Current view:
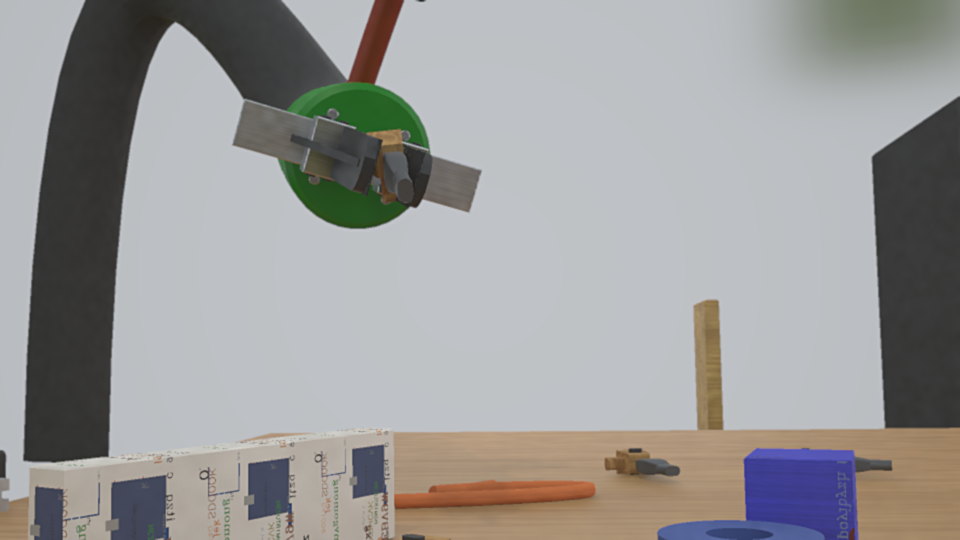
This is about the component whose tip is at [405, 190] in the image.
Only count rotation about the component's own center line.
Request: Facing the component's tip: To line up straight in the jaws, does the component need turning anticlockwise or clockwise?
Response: Clockwise
